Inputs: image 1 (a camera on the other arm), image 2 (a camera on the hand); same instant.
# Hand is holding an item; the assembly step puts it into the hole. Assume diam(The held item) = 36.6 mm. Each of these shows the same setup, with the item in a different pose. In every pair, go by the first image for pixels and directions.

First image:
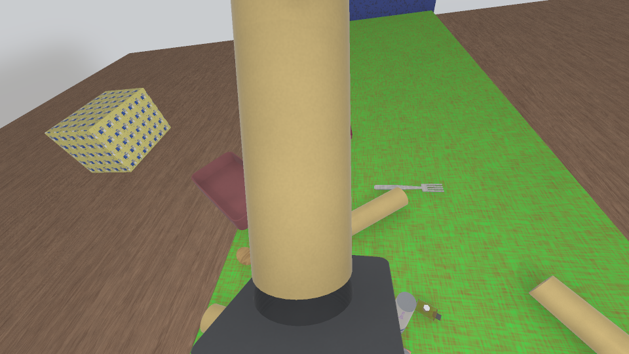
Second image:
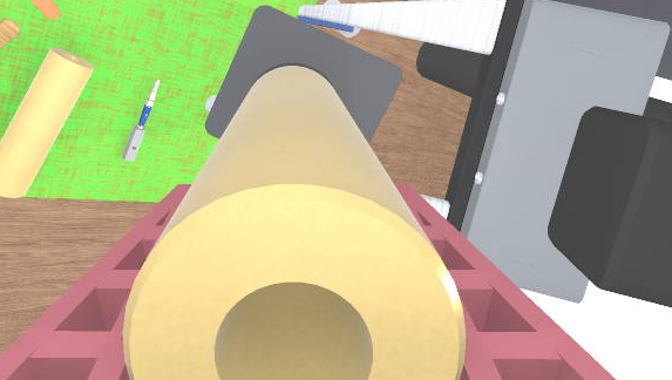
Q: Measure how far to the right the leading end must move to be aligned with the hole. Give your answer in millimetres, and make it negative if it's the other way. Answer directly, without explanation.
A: 0.1
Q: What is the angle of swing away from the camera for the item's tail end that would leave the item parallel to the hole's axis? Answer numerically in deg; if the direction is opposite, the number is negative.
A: 0

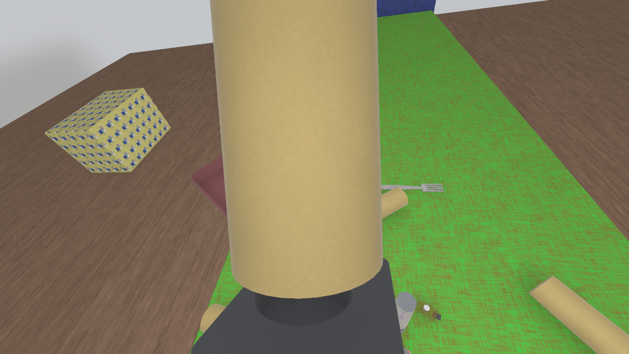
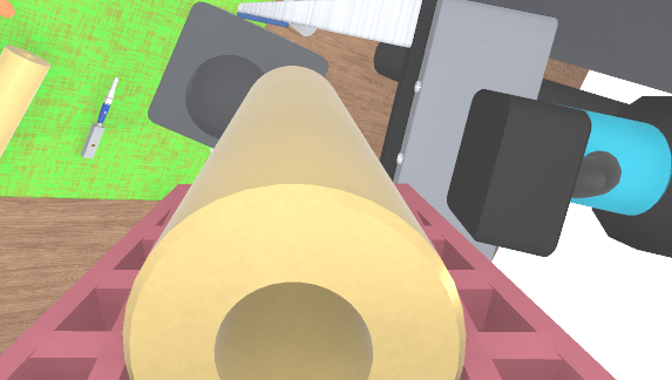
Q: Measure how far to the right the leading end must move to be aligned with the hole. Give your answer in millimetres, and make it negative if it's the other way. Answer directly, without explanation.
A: -1.7
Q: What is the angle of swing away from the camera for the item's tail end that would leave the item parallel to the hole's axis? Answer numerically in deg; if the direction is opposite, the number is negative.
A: -4

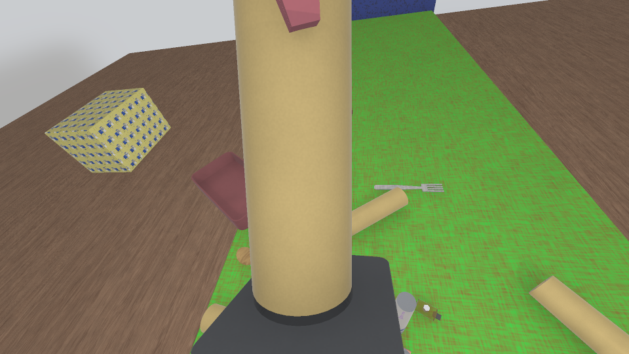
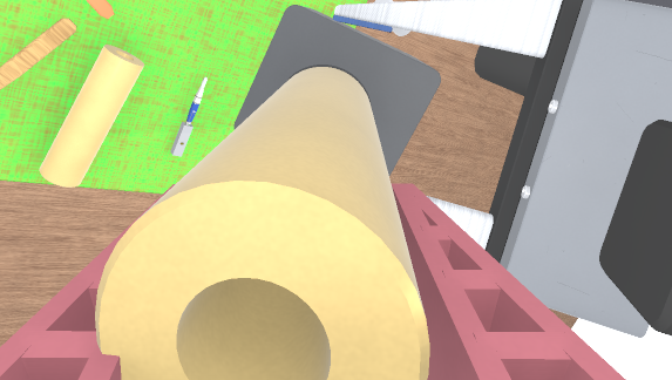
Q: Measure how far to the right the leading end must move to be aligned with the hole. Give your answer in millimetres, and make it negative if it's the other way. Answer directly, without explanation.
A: 0.3
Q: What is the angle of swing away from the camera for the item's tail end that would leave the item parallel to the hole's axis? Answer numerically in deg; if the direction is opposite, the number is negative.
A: 0

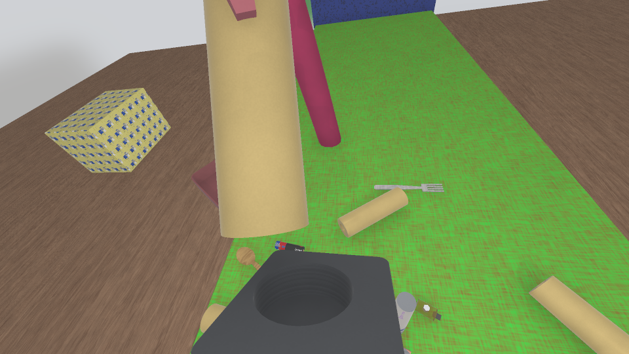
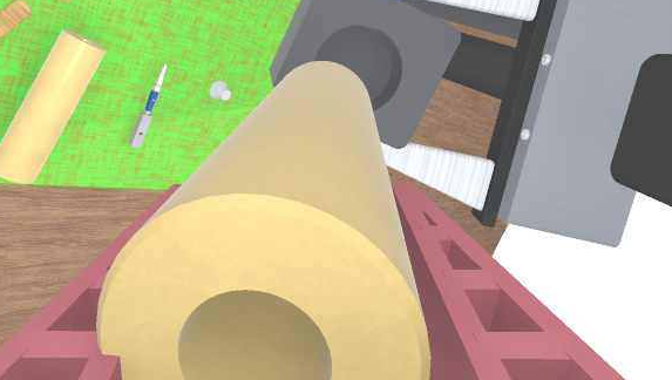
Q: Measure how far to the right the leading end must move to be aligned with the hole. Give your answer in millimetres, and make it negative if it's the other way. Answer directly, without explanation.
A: 13.4
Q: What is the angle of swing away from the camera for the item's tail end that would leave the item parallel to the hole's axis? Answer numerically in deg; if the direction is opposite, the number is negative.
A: -11

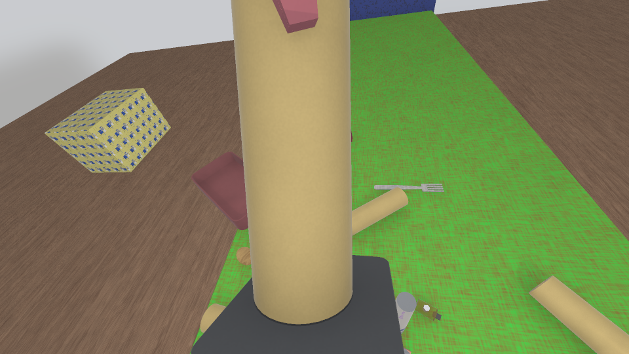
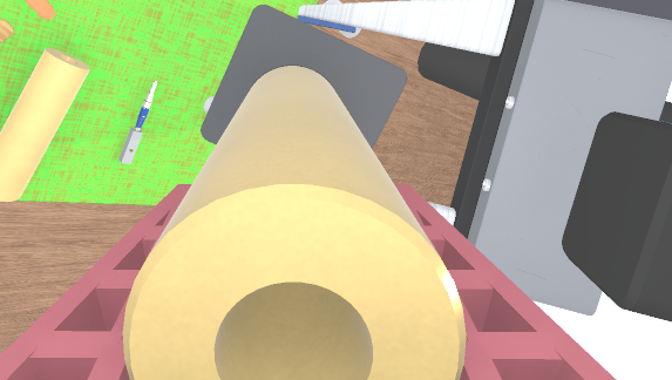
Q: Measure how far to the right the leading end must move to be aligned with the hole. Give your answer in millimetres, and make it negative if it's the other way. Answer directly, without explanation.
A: 0.0
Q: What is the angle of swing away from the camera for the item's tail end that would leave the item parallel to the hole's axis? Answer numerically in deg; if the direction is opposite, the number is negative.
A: 0
